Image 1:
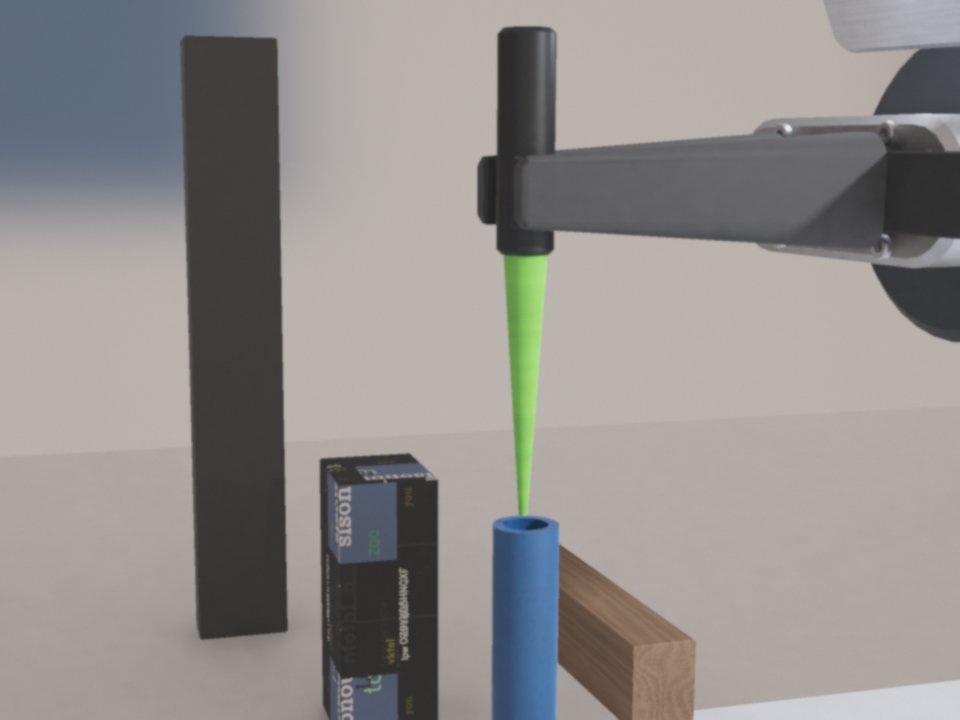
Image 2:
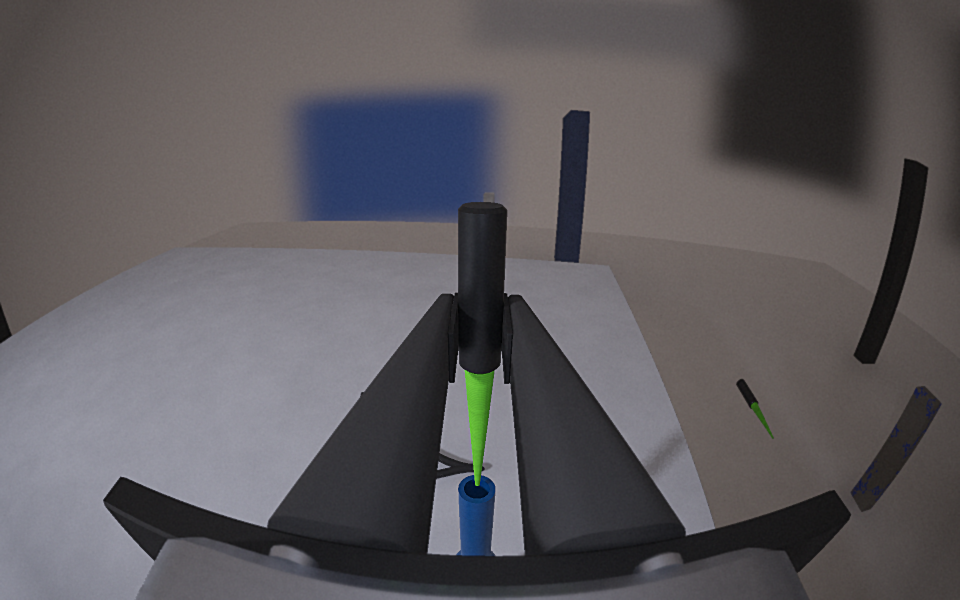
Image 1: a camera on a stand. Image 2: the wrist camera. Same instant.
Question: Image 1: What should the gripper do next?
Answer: Move the gripped object 0.0006 m right. Then slide it straight in.
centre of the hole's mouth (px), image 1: [525, 524]
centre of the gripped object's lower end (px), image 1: [522, 514]
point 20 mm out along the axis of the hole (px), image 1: [526, 423]
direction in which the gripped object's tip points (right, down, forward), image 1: [0.00, 0.99, 0.15]
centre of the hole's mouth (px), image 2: [476, 488]
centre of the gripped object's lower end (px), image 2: [477, 484]
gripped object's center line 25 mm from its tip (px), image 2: [478, 433]
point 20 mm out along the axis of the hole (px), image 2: [477, 450]
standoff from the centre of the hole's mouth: 0.0020 m
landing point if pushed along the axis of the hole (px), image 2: [477, 487]
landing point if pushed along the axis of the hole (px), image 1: [522, 524]
